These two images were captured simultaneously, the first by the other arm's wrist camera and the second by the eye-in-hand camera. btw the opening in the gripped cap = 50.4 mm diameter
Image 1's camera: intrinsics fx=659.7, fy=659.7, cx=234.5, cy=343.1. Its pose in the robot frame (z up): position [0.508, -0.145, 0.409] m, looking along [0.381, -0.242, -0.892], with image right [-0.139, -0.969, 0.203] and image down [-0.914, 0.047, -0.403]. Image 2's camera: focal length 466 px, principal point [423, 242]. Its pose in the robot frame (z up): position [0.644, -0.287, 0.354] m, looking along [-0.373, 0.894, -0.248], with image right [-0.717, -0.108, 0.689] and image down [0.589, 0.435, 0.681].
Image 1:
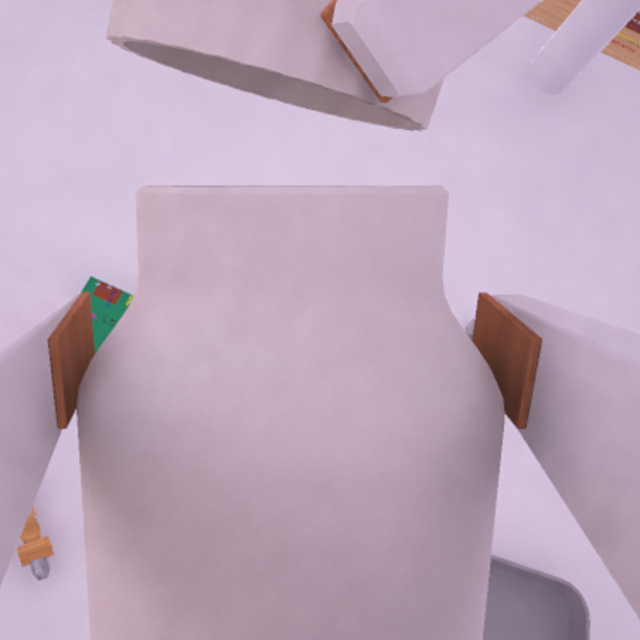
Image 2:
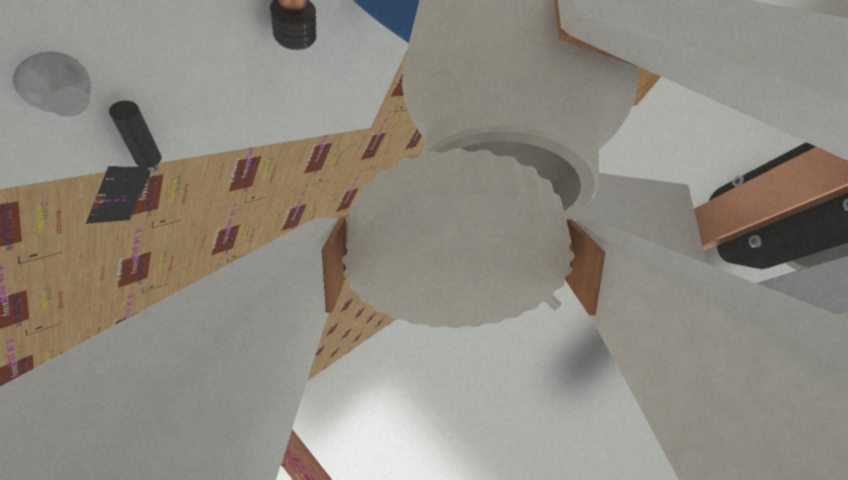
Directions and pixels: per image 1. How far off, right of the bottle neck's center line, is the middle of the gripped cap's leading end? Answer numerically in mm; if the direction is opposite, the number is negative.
-3.8

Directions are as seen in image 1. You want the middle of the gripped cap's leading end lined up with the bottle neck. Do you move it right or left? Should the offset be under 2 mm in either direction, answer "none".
Right

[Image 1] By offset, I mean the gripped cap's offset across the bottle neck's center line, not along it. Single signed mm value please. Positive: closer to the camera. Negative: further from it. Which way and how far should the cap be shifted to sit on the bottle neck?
11.4

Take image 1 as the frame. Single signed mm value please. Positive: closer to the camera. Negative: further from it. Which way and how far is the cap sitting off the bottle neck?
-11.4

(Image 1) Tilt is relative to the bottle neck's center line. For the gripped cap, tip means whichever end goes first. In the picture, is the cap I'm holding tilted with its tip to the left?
Yes

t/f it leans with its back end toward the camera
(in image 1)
true

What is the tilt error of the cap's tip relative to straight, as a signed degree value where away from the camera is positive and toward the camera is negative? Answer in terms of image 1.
+3°
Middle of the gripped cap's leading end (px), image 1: [267, 87]
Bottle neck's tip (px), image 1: [289, 185]
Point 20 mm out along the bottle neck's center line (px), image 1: [291, 51]
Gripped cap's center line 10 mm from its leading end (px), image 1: [284, 25]
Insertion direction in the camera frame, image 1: [0.00, 0.97, 0.24]
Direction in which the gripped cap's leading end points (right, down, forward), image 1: [-0.26, 0.92, 0.29]
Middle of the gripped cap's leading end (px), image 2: [454, 231]
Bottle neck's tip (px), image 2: [504, 188]
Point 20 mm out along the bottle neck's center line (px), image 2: [498, 252]
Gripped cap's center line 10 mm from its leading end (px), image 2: [456, 262]
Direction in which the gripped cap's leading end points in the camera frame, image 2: [0.01, -0.78, 0.63]
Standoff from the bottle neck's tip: 16.4 mm
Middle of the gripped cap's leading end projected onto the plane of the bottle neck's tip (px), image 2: [462, 180]
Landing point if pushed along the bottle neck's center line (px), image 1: [266, 185]
